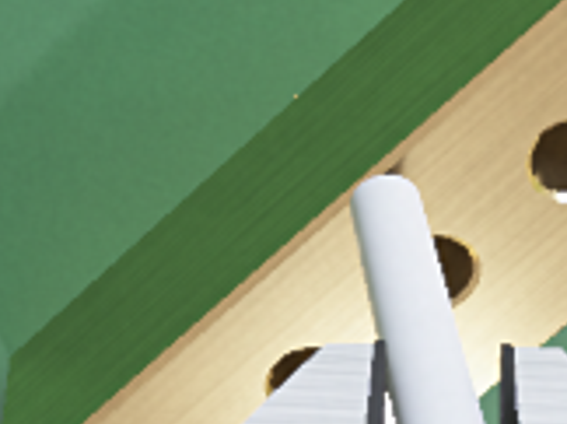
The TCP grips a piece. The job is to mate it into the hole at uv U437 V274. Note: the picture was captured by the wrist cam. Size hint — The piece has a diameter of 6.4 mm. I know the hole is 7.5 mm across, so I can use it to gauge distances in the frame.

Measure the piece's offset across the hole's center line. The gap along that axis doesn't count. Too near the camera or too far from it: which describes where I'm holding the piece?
Too near the camera.
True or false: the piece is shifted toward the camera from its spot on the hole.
True
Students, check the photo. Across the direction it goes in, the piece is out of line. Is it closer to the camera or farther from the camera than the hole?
Closer
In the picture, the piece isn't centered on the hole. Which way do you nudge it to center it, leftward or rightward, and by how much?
Rightward, 2 mm
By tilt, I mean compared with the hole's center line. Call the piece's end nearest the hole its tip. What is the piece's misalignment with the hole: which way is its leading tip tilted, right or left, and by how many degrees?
Right, 3 degrees
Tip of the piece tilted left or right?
Right
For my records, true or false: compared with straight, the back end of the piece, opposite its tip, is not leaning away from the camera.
False
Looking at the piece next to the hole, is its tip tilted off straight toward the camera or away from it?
Its tip is tilted off toward the camera.
